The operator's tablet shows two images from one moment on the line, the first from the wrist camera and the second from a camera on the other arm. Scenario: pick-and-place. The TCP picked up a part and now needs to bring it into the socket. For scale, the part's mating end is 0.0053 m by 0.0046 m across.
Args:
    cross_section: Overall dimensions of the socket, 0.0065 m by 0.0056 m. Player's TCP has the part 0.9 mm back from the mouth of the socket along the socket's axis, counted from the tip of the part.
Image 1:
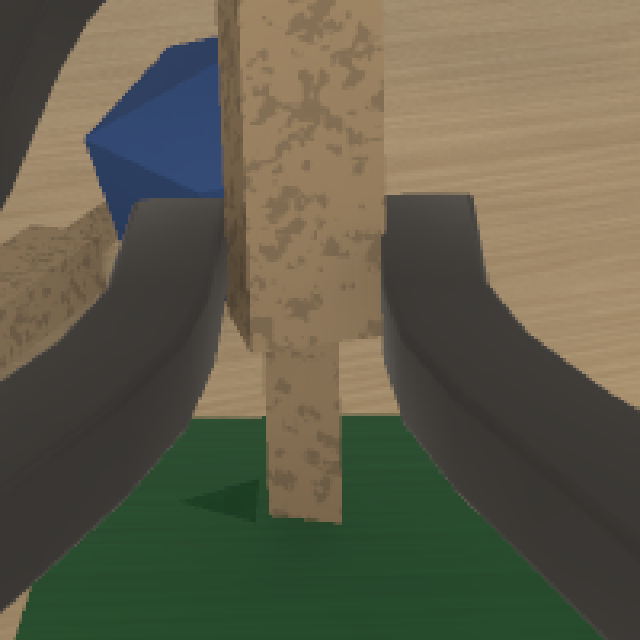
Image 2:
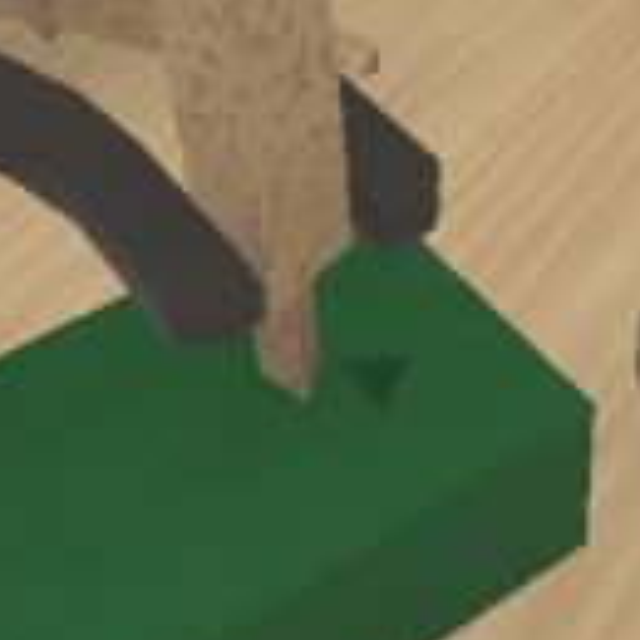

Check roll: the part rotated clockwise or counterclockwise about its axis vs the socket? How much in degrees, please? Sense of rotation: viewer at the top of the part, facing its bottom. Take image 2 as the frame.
16 degrees counterclockwise

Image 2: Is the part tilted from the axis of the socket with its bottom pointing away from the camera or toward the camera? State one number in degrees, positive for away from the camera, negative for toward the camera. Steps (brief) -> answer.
Bottom at (296, 376)
30 mm back along its center line: (256, 95)
If it were straight, that would be at (256, 95)
The difference has a component of 0.0 px away from the camera
At about 8.81 px/mm, that's 0.0 / 8.81 = 0.0 mm
Its top leans asin(0.0 / 30) = 0° that way
Answer: 0

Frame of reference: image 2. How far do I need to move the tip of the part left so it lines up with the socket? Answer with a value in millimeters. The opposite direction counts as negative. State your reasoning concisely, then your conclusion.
Bottom at (296, 376), socket at (377, 375)
Gap along the axis ≈ 0.9 mm
Pushed straight in, it lands at (297, 383)
Its miss has a component of 80.0 px left
Scale that way ≈ 11.94 px/mm
Offset = 80.0 / 11.94 = 6.7 mm
Answer: -6.7

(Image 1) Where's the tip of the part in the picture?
(311, 509)

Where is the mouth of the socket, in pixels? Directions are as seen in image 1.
(231, 500)

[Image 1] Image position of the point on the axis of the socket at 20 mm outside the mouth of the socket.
(220, 238)

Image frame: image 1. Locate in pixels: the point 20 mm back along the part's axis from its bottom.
(304, 240)

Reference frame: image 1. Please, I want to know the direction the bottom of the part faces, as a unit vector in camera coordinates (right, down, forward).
[0.01, 0.96, 0.28]

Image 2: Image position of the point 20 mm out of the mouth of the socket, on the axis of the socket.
(361, 200)

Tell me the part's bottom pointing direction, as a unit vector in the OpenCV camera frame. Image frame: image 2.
[0.04, 0.76, 0.65]

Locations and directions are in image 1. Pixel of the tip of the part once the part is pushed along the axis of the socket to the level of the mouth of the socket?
(311, 521)
